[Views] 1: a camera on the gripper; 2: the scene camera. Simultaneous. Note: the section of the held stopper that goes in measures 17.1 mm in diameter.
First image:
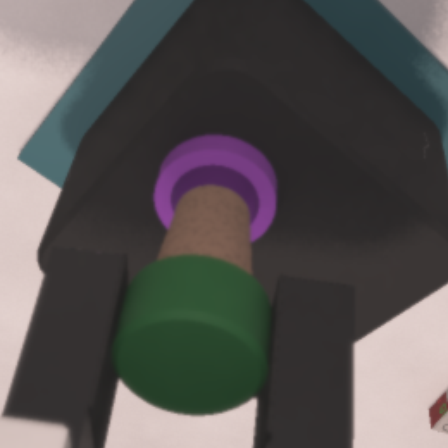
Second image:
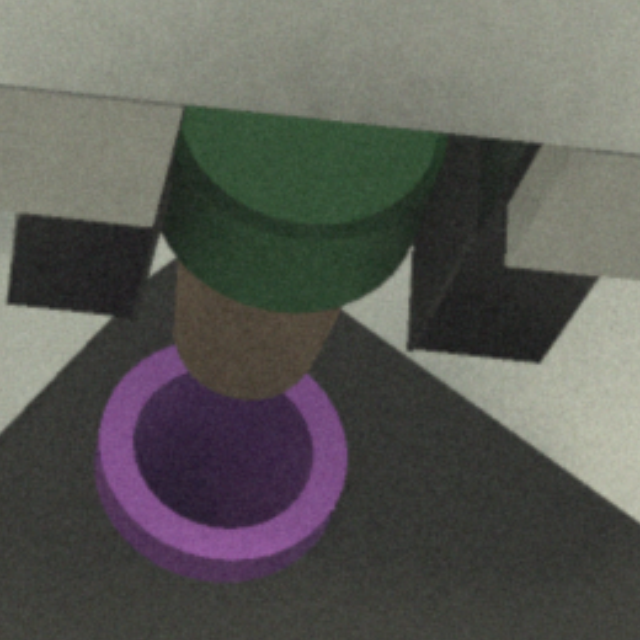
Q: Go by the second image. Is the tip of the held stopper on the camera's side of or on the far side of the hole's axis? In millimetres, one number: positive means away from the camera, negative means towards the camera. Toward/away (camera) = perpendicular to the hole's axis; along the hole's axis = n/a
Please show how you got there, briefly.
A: The second image: tip at [245, 337], hole at [223, 447]
The first image: tip at [212, 216], hole at [214, 203]
Let g be the gap along the axis, d the offset away from the second image's camera, and s the offset to the right in the second image
s ≈ -0.9 mm
In the second image it looks 10.8 mm out along the axis: 0.48 g + 0.88 d = 10.8
In the first image it looks 2.5 mm out along the axis: 0.6 g - 0.79 d + 0.13 s = 2.5
Solving: g = 11.9 mm, d = 5.8 mm
Final answer: 5.8
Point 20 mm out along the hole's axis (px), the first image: [204, 268]
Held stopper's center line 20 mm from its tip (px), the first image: [201, 289]
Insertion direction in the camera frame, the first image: [0.12, -0.73, 0.68]
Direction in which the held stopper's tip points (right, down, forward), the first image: [0.12, -0.73, 0.68]
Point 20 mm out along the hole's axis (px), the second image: [252, 348]
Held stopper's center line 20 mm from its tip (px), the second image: [276, 228]
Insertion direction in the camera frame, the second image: [-0.03, 0.49, 0.87]
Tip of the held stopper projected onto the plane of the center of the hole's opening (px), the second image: [228, 395]
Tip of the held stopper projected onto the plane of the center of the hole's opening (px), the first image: [218, 179]
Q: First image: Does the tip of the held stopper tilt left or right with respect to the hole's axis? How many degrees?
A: 0°
